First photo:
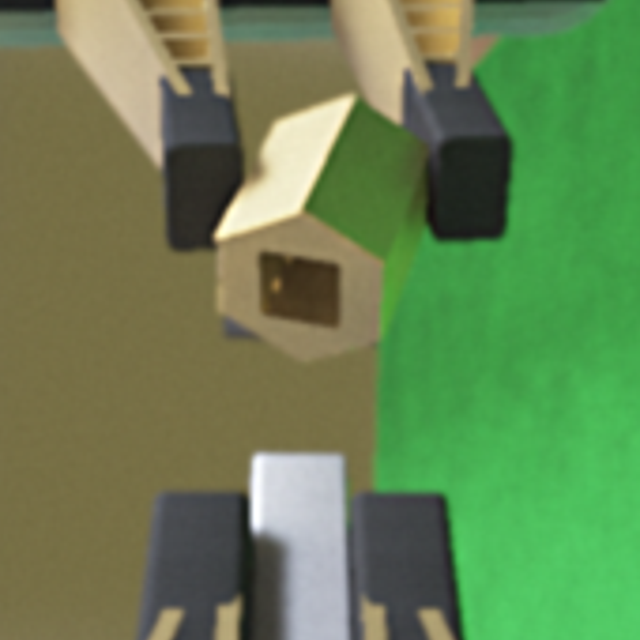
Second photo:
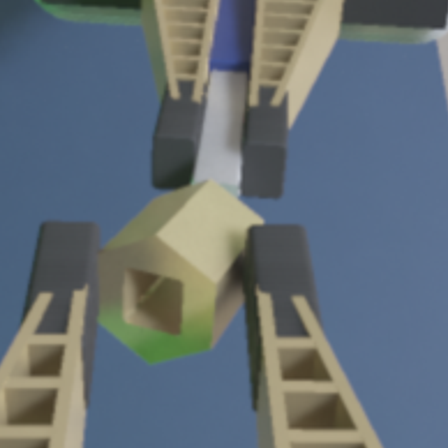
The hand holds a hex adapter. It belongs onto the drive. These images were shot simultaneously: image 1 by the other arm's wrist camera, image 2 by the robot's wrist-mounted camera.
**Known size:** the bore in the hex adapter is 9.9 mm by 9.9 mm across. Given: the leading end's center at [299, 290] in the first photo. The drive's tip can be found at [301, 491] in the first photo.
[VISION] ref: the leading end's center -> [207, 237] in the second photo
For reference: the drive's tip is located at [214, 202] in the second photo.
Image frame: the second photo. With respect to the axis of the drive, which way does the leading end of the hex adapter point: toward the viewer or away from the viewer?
away
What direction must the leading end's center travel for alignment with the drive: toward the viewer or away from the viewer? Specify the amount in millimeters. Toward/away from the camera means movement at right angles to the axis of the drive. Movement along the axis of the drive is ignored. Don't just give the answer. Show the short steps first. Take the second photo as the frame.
The second photo: leading end at [207, 237], drive at [214, 202]
The first photo: leading end at [299, 290], drive at [301, 491]
Let g be the gap along the axis, d the offset away from the second photo's camera, and s the offset to the right in the second photo
s ≈ -0.4 mm
In the second photo it looks 6.3 mm out along the axis: 0.55 g + 0.83 d = 6.3
In the first photo it looks 23.4 mm out along the axis: 0.61 g - 0.79 d - 0.05 s = 23.4
Solving: g = 25.9 mm, d = -9.6 mm
=> away, 9.6 mm
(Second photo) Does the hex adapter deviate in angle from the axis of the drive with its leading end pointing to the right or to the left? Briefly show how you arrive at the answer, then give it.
Leading end at [207, 237]
20 mm back along its center line: [164, 288]
If it were straight, that would be at [197, 310]
The difference has a component of 36.1 px to the left
At about 6.31 px/mm, that's 36.1 / 6.31 = 5.7 mm
Its back end leans asin(5.7 / 20) = 17° that way, so its leading end points to the right
=> right
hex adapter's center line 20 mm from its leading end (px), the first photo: [344, 192]
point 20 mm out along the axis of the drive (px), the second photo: [206, 261]
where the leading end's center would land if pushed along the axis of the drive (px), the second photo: [217, 162]
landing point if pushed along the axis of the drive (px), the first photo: [299, 418]
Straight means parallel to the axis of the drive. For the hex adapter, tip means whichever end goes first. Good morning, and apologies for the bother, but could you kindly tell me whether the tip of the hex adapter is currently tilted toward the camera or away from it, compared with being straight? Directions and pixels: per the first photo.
Away
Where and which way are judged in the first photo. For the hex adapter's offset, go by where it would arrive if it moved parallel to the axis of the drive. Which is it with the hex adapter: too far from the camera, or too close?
Too close to the camera, 9.5 mm.
